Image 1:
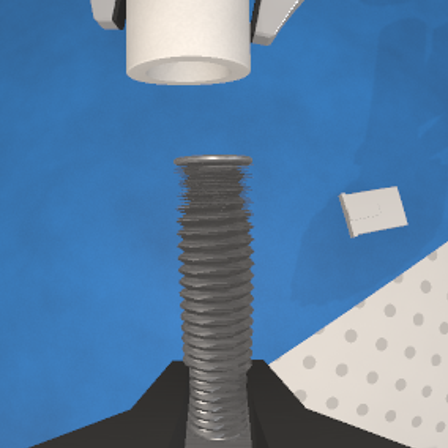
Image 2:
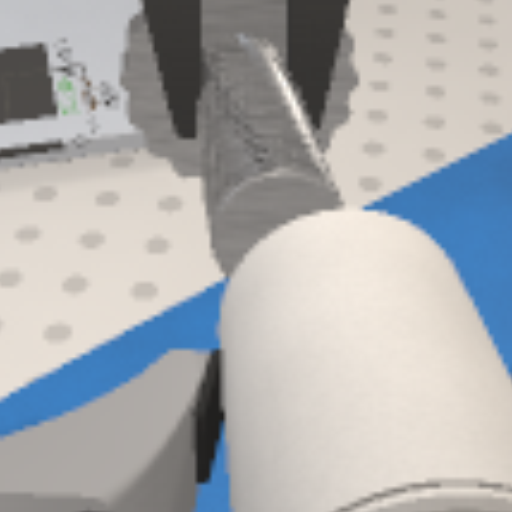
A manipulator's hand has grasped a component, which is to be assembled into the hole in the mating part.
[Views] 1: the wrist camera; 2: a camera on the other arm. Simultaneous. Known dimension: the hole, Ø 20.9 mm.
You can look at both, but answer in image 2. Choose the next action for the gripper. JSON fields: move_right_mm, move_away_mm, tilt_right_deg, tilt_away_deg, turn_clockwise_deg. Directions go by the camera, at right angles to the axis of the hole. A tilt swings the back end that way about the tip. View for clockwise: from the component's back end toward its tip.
{"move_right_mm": 5.2, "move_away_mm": 3.4, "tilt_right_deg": 1, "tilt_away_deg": 2, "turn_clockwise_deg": 0}
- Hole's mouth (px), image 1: [188, 72]
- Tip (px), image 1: [213, 157]
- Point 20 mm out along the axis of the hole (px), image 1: [189, 146]
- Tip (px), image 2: [280, 236]
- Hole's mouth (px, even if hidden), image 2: [343, 323]
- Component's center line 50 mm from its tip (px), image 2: [251, 122]
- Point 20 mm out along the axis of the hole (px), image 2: [324, 258]
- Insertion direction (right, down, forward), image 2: [0.12, 0.50, -0.86]
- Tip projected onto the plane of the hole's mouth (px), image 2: [295, 309]
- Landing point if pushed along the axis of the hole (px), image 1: [212, 70]
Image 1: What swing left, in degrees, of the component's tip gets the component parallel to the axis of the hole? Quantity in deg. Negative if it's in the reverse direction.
-1
